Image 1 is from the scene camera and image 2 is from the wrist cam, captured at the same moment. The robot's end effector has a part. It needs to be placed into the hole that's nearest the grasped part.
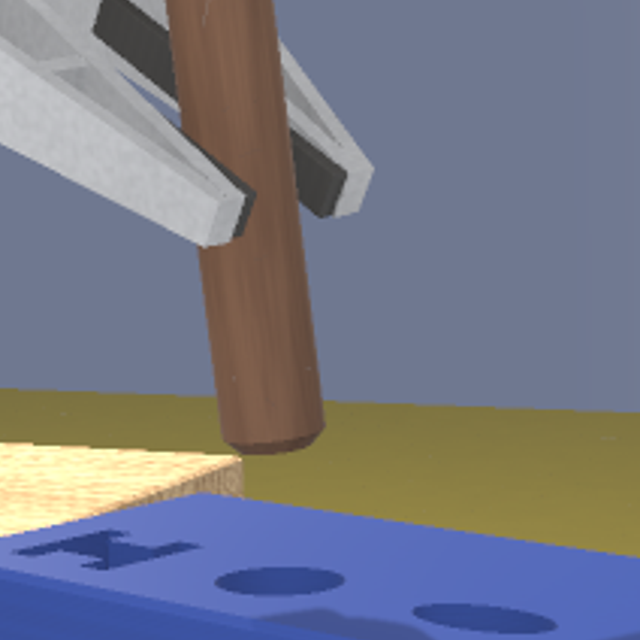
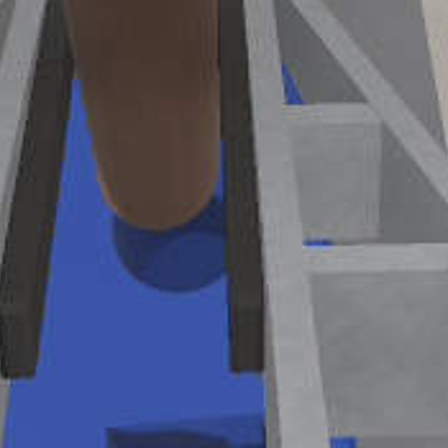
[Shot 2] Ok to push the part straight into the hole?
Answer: No. Swing the part's tail end 3.5° to the left and 4.0° further from the camera, pivoting on its lower end. Then slide it straight in.
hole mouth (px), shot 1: (279,581)
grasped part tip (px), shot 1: (275,447)
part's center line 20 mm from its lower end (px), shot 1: (245,208)
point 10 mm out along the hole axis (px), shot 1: (276,463)
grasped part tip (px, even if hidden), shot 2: (158,176)
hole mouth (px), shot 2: (180,224)
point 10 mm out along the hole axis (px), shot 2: (167,175)
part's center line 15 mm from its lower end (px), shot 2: (150,97)
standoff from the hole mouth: 11 mm
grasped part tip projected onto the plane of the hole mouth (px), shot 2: (173,231)
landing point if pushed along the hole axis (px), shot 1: (279,579)
